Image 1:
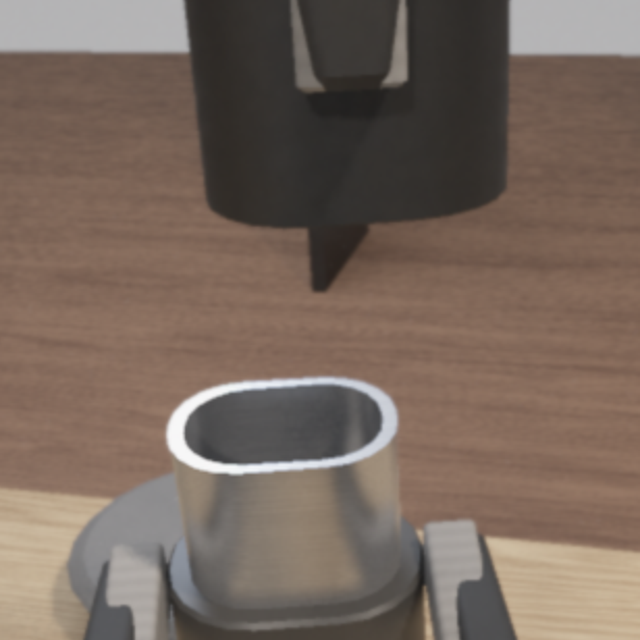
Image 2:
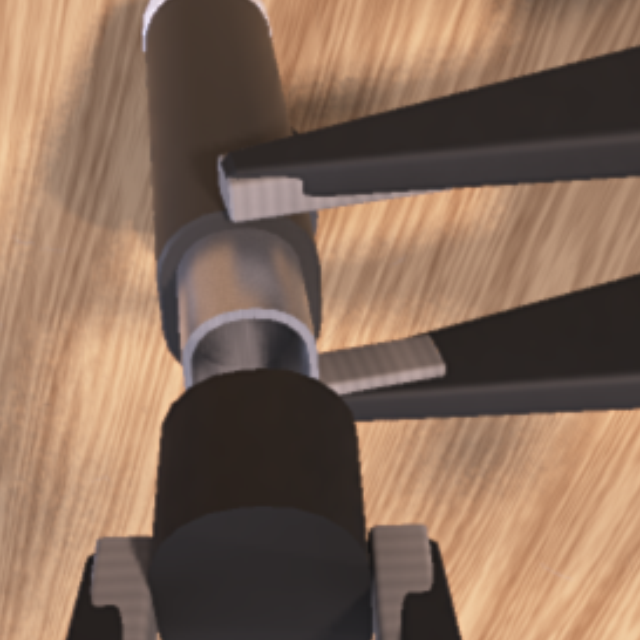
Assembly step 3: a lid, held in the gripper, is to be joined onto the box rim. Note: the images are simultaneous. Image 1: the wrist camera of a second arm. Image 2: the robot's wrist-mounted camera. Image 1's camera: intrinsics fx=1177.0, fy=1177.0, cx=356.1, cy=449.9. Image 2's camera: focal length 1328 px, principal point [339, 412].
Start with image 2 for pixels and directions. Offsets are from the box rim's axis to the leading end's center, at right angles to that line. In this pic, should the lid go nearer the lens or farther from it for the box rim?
Farther

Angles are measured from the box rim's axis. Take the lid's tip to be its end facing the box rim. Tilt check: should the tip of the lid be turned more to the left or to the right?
left

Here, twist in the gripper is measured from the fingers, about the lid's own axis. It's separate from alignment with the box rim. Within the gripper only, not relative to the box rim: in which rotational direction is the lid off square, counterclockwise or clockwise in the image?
Counterclockwise

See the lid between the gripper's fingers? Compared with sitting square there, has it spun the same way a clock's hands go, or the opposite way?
It has spun the opposite way to a clock's hands, by 2°.

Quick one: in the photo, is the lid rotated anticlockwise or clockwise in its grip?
It's rotated anticlockwise in its grip.

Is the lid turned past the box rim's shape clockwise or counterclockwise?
counterclockwise

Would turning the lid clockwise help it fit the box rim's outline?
Yes.

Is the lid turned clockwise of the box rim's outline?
No.
